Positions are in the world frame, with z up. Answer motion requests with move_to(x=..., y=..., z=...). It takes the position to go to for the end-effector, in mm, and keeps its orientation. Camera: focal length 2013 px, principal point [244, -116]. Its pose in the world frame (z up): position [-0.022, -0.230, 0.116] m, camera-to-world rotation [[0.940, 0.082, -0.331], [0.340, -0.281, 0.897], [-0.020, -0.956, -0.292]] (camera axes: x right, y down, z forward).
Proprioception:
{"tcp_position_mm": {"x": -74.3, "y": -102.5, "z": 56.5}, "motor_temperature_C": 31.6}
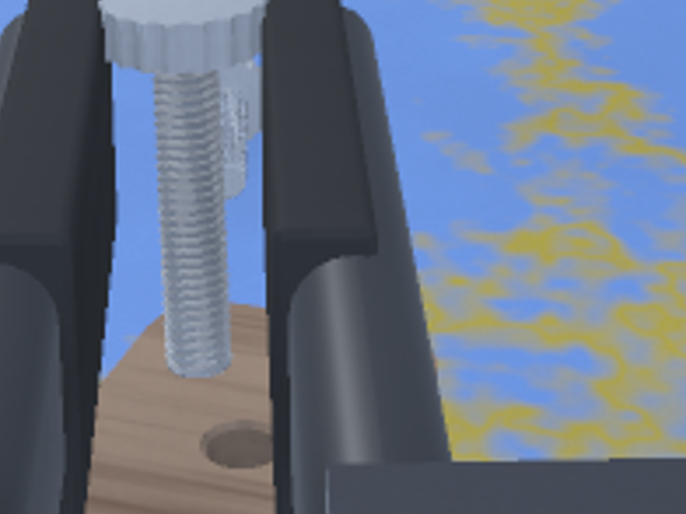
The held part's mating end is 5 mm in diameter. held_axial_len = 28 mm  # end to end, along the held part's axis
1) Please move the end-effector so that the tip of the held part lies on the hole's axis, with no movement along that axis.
move_to(x=-71.4, y=-101.3, z=56.5)

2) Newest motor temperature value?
31.6 C

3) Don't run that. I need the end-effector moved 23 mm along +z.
move_to(x=-74.3, y=-102.5, z=79.5)
